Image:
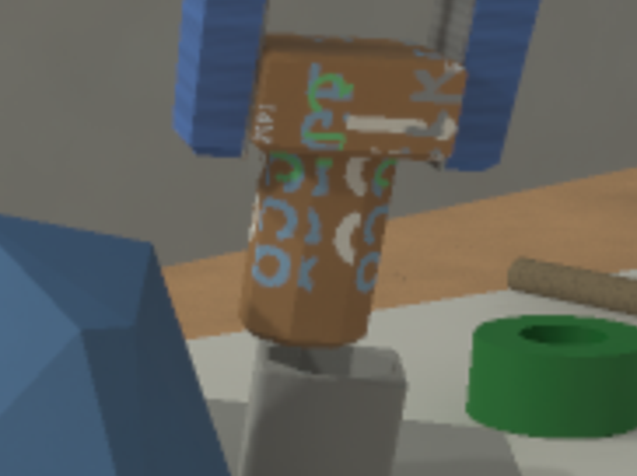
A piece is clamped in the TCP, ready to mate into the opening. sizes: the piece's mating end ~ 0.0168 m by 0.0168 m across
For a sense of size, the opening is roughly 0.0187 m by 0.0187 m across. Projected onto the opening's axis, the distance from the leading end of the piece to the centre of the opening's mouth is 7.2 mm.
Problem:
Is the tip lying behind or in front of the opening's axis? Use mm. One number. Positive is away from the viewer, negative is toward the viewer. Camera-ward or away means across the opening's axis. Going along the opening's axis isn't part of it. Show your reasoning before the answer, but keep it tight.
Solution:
Tip at (299, 334), opening at (330, 359)
Gap along the axis ≈ 7.2 mm
Pushed straight in, it lands at (292, 383)
Its miss has a component of 28.3 px toward the viewer
Scale that way ≈ 1.74 px/mm
Offset = 28.3 / 1.74 = 16.3 mm
=> -16.3
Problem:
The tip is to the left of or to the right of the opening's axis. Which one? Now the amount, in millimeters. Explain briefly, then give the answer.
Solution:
Tip at (299, 334), opening at (330, 359)
Gap along the axis ≈ 7.2 mm
Pushed straight in, it lands at (292, 383)
Its miss has a component of 34.3 px to the left
Scale that way ≈ 6.99 px/mm
Offset = 34.3 / 6.99 = 4.9 mm
=> Left, 4.9 mm
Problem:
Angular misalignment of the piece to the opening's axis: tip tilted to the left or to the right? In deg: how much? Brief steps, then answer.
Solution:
Tip at (299, 334)
30 mm back along its center line: (334, 119)
If it were straight, that would be at (334, 119)
The difference has a component of 0.0 px to the left
At about 7.56 px/mm, that's 0.0 / 7.56 = 0.0 mm
Its tail end leans asin(0.0 / 30) = 0° that way
=> 0°
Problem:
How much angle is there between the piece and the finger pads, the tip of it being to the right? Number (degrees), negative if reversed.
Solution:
0
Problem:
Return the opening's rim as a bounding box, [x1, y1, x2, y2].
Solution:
[267, 342, 395, 377]
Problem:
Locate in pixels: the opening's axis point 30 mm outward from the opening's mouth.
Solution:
(364, 157)
